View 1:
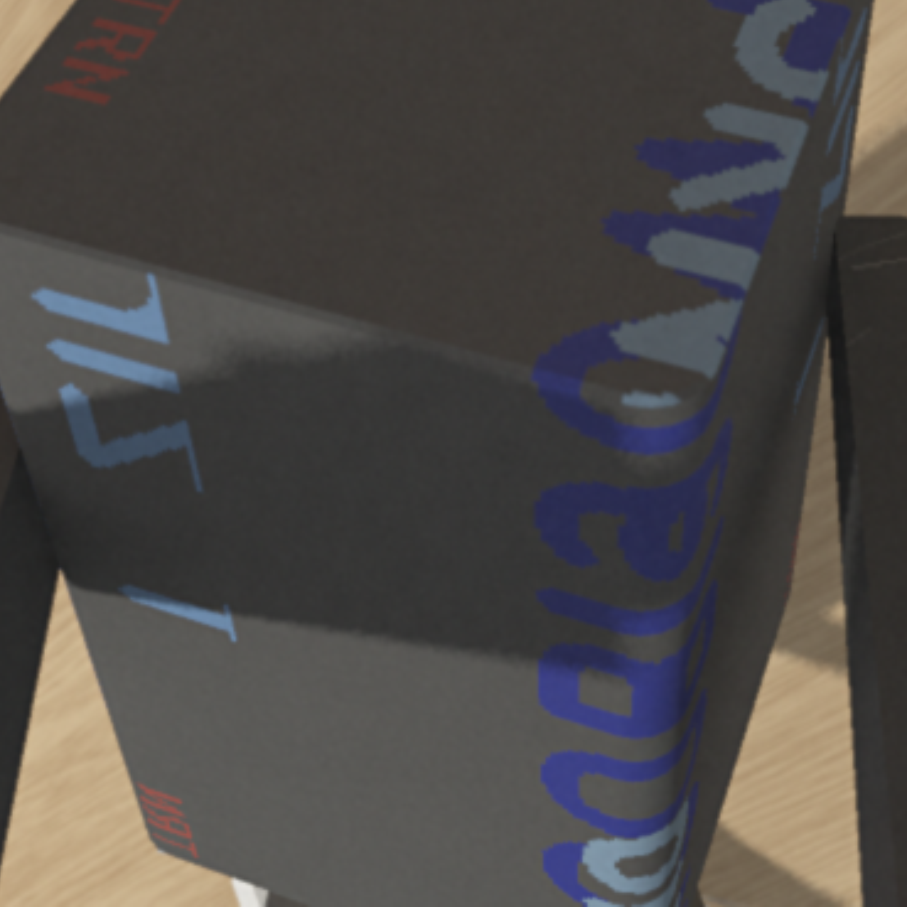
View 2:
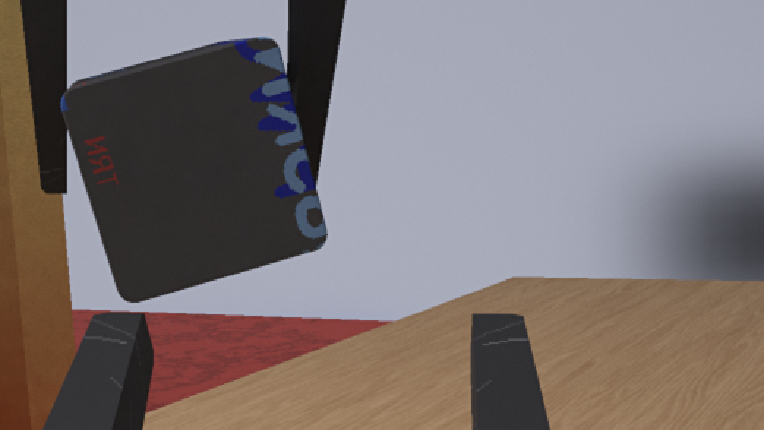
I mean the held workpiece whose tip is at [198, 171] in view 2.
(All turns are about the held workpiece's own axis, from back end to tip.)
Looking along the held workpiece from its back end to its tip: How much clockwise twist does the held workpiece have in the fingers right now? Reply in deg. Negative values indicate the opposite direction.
17
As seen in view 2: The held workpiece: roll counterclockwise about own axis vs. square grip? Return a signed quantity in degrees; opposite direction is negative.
17
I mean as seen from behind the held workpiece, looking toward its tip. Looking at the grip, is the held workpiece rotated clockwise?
yes
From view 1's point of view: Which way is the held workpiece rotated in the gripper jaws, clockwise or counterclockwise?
clockwise
